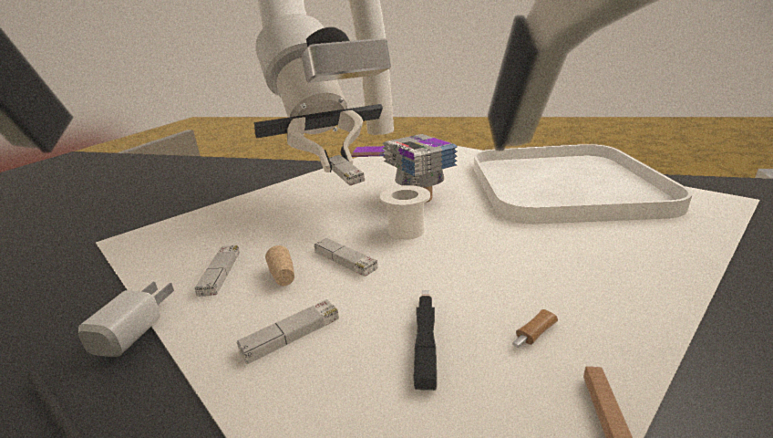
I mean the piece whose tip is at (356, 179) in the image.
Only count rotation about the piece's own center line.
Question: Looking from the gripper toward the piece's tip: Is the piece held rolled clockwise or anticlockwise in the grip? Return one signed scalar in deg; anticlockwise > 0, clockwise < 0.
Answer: -6
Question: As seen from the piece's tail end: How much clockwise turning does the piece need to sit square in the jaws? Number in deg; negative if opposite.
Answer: -6
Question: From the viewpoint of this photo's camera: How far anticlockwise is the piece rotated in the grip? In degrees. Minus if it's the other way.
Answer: +6
